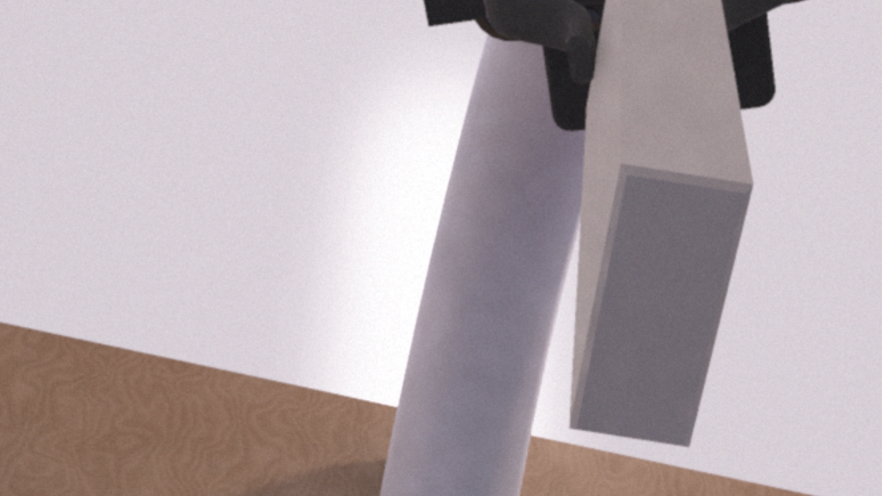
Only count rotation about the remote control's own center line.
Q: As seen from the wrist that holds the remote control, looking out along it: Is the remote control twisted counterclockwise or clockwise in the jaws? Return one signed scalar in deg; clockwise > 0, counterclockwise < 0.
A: -18

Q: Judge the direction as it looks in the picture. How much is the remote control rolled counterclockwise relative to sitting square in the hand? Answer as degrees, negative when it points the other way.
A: -18

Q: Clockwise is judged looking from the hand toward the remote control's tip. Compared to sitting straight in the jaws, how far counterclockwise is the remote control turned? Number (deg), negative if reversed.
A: 18
